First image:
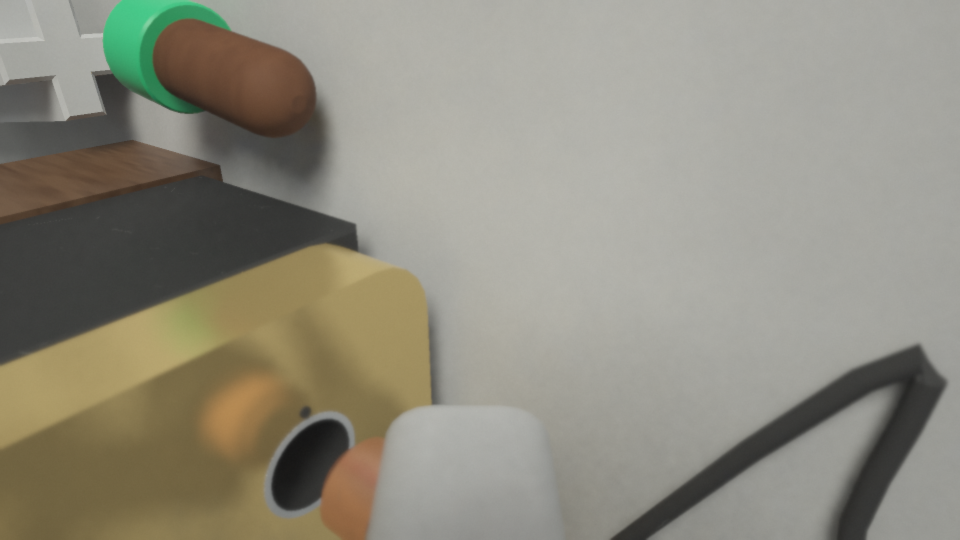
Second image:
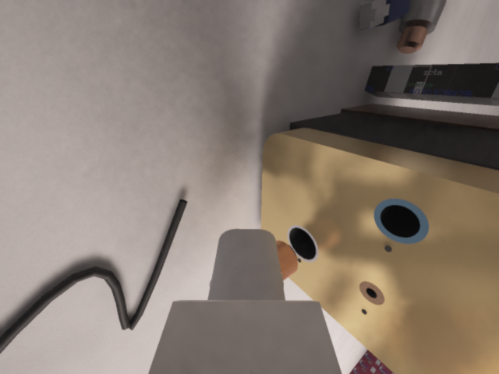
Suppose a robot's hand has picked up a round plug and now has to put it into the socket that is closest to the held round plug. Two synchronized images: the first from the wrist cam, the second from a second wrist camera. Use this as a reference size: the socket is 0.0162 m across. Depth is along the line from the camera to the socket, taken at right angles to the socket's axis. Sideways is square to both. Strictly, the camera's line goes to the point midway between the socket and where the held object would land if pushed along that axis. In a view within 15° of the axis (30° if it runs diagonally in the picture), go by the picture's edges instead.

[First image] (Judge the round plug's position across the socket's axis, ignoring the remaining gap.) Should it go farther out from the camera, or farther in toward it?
Farther out from the camera, 1 mm.

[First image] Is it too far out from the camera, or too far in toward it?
Too far in toward the camera, 1 mm.

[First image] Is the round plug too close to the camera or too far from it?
Too close

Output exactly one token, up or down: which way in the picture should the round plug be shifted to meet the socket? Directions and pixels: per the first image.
down
